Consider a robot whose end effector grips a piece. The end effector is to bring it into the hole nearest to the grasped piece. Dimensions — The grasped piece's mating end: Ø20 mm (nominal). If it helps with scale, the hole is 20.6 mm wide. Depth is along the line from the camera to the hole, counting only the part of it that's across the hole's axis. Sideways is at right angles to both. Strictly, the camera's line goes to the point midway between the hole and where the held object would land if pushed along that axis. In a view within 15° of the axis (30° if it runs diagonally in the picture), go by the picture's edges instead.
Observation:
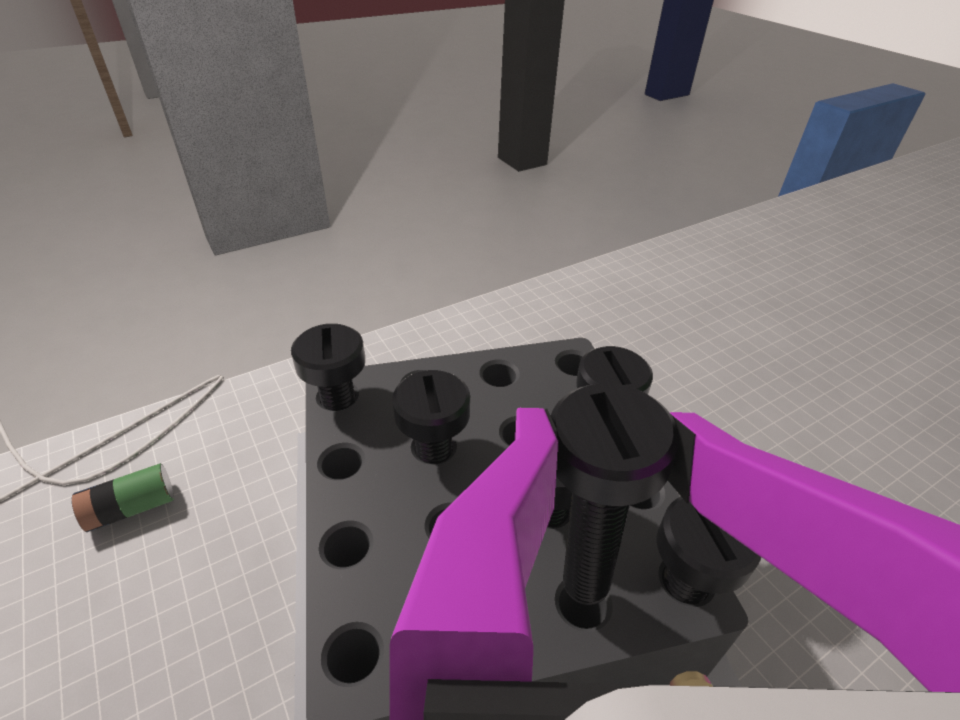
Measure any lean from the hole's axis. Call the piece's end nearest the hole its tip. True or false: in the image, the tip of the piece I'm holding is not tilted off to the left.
True

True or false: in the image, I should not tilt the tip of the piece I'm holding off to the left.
False

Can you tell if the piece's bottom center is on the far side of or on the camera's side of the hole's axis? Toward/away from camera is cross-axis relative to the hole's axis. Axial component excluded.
far side

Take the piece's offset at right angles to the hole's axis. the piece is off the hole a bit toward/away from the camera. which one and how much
away, 2 mm

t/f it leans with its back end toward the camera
true

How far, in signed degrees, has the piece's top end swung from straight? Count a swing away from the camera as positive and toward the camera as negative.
-2.3°

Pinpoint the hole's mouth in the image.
(583, 602)

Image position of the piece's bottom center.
(586, 582)

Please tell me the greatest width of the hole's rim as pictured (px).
51 px

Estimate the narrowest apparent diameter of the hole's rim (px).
44 px

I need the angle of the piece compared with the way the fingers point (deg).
57.5 degrees

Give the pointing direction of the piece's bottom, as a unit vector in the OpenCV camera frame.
[0.05, 0.73, 0.68]

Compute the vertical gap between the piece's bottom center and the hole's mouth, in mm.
13 mm

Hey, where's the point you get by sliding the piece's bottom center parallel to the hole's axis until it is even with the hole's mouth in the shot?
(581, 596)

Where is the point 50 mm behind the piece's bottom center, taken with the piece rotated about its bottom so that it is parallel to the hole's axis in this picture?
(607, 514)

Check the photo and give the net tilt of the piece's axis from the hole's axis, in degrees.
4.1 degrees
